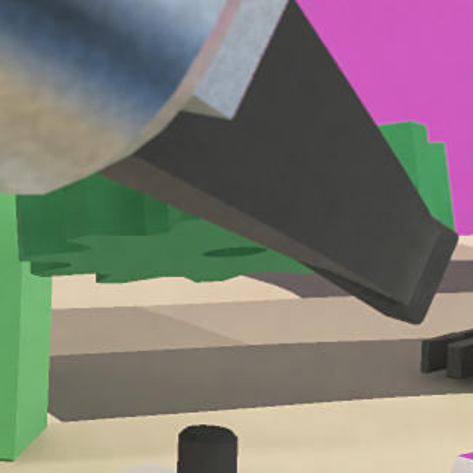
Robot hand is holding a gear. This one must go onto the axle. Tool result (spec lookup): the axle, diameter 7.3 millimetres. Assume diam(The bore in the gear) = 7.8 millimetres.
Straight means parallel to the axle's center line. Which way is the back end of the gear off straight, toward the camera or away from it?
Away from the camera, by 16°.
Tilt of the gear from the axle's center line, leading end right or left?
right
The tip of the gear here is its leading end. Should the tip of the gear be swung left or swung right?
It should be swung left.
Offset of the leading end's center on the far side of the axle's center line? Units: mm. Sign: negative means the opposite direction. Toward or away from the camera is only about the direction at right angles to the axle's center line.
0
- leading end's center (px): (234, 252)
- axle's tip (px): (208, 430)
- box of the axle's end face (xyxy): [184, 424, 232, 436]
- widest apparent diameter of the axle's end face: 48 px
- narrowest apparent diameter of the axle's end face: 12 px
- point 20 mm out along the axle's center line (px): (215, 267)
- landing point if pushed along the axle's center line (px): (227, 432)
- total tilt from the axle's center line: 18 degrees
